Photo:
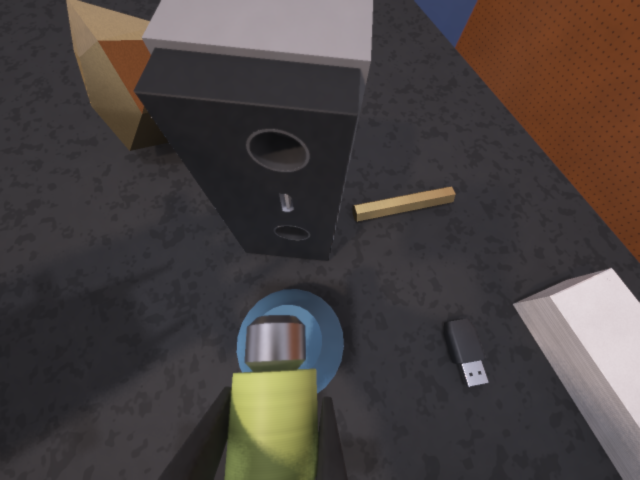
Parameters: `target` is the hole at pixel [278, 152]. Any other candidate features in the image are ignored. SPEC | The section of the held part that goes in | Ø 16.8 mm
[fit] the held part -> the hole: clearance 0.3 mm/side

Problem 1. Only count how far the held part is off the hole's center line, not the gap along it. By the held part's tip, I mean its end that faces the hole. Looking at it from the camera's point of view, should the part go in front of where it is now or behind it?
front
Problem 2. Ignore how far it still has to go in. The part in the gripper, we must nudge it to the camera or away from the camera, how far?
To the camera, 14.6 mm.
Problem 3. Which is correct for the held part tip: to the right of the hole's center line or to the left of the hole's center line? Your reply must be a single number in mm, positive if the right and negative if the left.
7.7
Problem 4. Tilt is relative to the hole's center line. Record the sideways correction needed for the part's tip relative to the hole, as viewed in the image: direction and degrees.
Right, 7.3°
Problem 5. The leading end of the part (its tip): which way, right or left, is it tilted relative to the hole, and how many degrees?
Left, 7.3°
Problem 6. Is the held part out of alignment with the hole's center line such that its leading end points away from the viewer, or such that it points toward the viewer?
away
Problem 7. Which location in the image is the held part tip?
(276, 318)
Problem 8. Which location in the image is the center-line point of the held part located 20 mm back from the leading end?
(275, 396)
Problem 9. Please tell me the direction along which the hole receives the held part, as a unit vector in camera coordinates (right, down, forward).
[0.09, -0.92, 0.37]
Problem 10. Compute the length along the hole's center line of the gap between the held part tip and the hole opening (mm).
46.7
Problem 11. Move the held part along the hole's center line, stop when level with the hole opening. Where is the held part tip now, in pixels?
(297, 183)
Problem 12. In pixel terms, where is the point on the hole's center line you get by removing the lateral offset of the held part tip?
(248, 309)
